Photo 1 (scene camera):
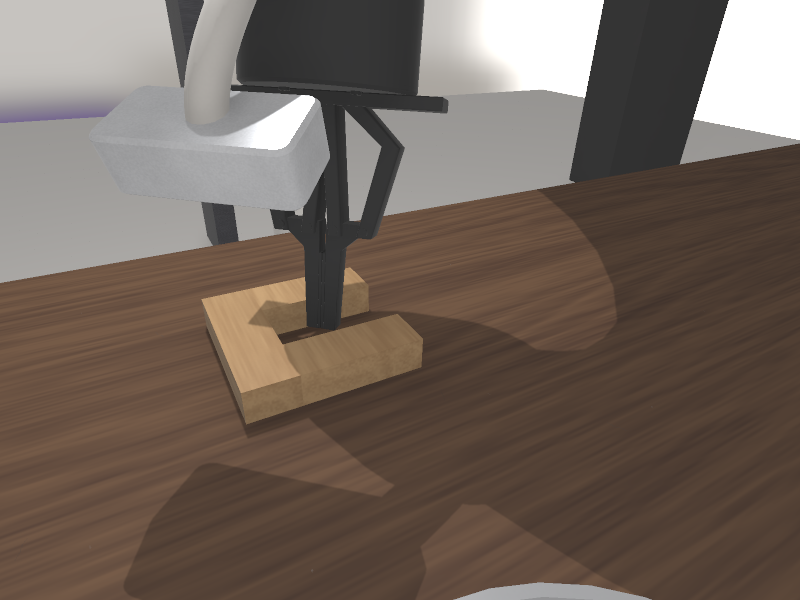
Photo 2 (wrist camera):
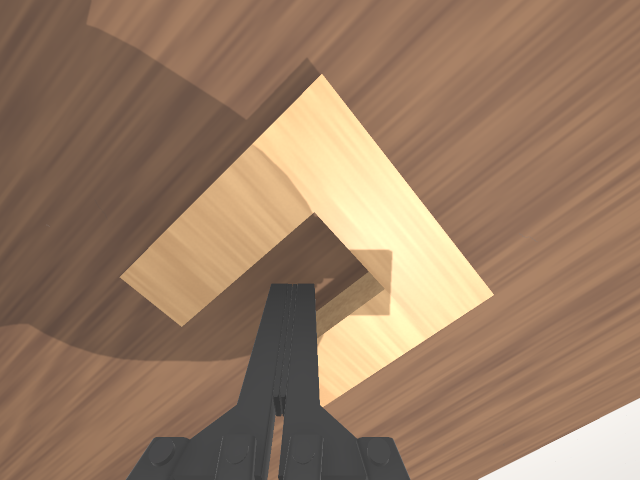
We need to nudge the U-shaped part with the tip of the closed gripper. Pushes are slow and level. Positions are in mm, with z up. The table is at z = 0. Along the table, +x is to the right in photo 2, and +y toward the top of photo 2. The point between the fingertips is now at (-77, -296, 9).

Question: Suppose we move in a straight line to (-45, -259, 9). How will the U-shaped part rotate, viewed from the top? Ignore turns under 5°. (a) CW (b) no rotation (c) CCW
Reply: b
